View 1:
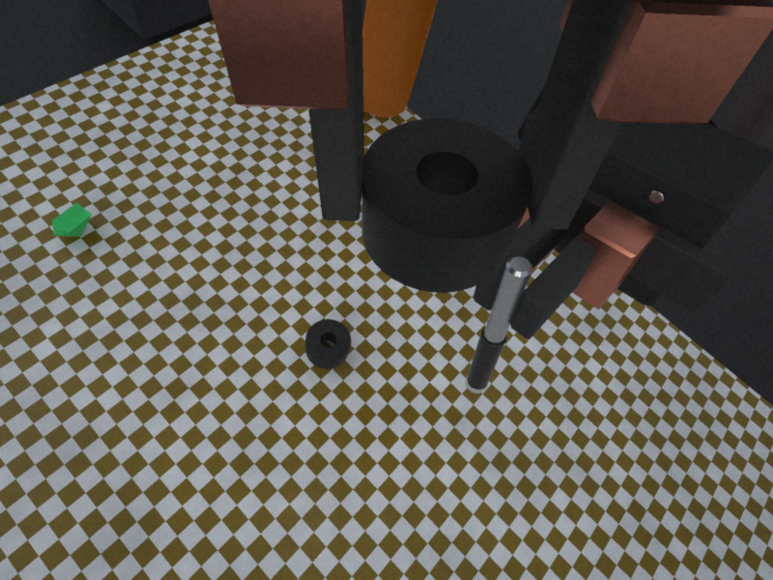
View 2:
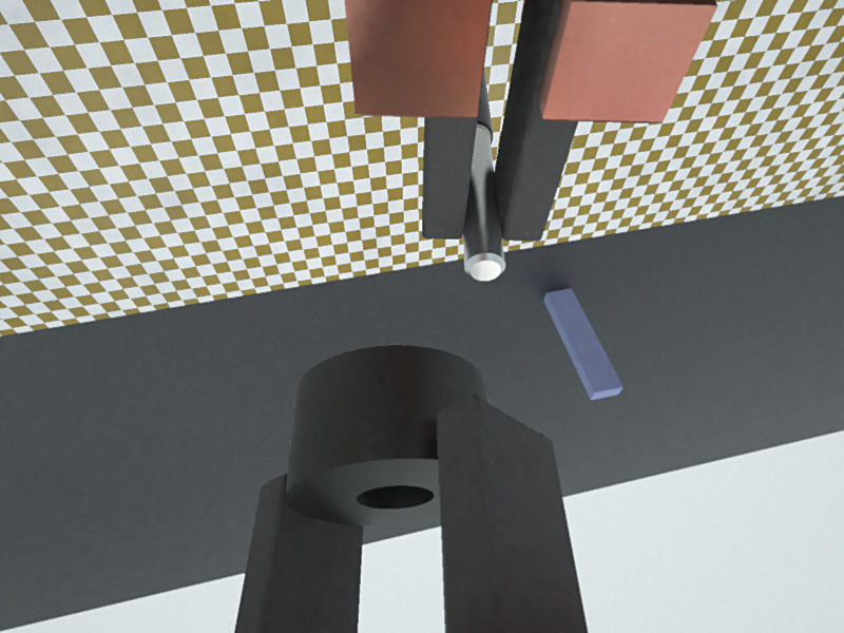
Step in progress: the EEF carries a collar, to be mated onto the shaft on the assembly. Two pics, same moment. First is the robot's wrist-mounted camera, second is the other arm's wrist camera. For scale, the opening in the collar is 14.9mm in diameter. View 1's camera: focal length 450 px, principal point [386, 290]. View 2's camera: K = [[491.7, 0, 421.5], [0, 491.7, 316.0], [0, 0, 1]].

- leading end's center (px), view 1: [434, 231]
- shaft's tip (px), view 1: [520, 264]
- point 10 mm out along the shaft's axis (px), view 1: [528, 243]
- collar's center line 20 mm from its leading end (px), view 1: [446, 178]
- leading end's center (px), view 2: [392, 395]
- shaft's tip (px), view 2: [485, 271]
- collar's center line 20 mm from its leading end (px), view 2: [395, 488]
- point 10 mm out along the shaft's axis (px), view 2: [488, 310]
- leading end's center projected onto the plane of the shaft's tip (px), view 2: [395, 328]
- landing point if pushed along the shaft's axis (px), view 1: [430, 270]

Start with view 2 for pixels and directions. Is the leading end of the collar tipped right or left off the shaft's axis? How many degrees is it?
left, 4°

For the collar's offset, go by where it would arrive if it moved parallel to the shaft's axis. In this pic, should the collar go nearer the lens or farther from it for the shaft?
Nearer

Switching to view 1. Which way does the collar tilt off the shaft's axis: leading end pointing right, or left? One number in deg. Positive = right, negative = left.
-4

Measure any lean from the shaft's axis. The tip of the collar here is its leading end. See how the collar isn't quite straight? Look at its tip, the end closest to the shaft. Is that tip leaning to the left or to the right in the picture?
Left
